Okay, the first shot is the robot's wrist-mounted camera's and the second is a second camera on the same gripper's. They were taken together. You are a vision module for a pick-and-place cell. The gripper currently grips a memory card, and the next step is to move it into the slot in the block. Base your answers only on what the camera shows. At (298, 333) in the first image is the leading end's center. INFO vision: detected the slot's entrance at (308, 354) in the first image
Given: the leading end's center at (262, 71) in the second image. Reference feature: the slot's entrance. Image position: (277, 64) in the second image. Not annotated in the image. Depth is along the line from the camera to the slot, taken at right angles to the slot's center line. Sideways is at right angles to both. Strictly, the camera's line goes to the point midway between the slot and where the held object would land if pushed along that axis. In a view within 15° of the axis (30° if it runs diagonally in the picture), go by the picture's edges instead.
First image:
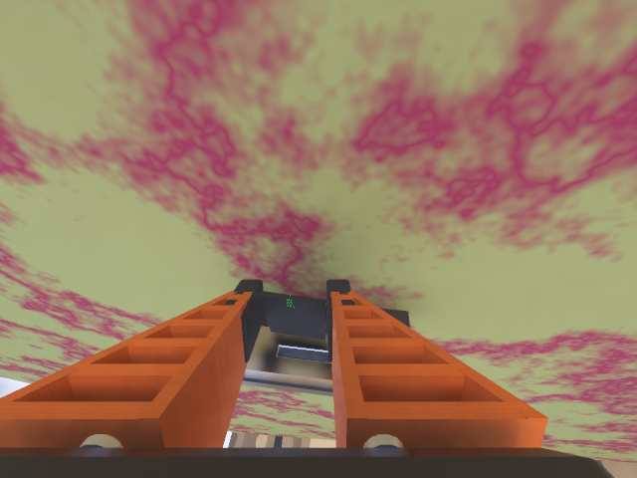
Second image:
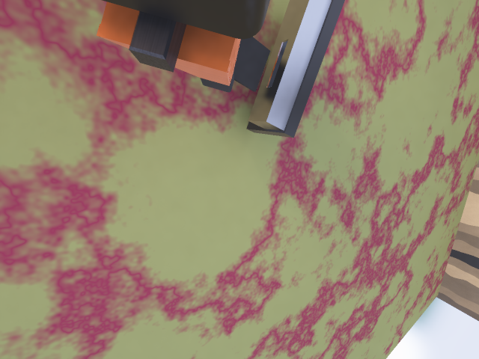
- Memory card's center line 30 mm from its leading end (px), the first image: (293, 300)
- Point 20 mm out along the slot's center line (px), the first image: (306, 336)
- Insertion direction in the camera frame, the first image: [0.00, 0.65, 0.76]
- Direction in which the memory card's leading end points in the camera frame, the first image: [0.00, 0.65, 0.76]
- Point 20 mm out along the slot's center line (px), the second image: (250, 43)
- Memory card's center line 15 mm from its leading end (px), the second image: (242, 57)
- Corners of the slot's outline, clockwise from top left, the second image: (282, 42), (287, 40), (271, 85), (267, 86)
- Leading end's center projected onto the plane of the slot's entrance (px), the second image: (266, 75)
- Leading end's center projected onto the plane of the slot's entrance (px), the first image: (298, 337)

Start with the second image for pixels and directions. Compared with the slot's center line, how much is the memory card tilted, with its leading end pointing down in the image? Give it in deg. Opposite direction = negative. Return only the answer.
0

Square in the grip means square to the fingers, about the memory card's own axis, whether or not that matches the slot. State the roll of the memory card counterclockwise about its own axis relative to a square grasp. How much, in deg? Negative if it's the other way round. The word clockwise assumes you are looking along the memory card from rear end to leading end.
-9

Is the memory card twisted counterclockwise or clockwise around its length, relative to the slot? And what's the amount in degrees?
Clockwise, 2 degrees

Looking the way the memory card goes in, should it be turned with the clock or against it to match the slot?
Against it

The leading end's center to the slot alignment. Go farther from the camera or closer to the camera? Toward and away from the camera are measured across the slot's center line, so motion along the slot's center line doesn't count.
Closer
